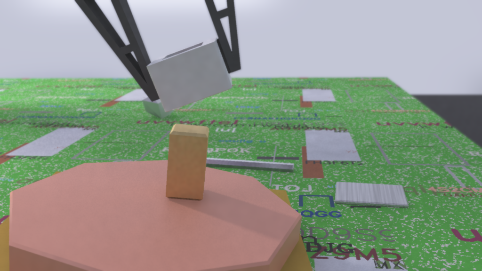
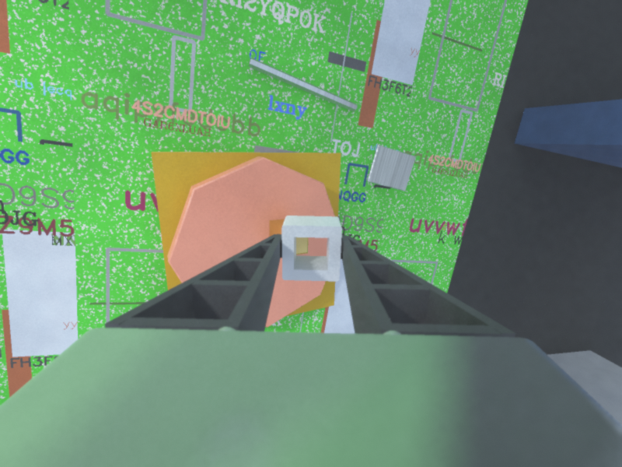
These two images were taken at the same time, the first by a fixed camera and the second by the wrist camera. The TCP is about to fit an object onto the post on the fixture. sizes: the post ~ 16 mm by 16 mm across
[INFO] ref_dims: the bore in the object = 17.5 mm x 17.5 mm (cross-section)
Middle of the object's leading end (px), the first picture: (200, 94)
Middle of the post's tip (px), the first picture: (190, 128)
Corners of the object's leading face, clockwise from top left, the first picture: (172, 99), (231, 77), (232, 88), (164, 112)
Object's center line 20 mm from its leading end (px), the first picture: (183, 50)
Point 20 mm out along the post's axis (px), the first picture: (193, 82)
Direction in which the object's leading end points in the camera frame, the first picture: [0.34, 0.91, 0.26]
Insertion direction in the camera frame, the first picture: [-0.10, 0.96, 0.25]
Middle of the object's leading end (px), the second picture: (311, 241)
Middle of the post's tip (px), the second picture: (296, 242)
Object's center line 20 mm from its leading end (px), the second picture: (311, 254)
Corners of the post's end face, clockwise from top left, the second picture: (286, 233), (307, 230), (307, 252), (286, 255)
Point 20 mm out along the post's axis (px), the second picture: (310, 253)
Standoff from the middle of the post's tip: 1.46 cm
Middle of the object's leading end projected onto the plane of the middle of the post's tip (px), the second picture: (301, 234)
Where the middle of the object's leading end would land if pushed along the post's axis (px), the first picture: (197, 126)

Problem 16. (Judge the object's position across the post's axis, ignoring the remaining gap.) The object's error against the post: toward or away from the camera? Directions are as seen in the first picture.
Away

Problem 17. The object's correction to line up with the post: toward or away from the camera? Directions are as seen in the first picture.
Toward

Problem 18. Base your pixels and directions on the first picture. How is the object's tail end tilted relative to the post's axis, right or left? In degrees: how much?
Left, 25 degrees

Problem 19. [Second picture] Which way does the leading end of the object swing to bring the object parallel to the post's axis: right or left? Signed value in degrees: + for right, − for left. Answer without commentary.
-25

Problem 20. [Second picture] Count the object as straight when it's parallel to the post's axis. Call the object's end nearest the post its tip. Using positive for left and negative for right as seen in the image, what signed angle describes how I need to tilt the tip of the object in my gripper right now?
25°
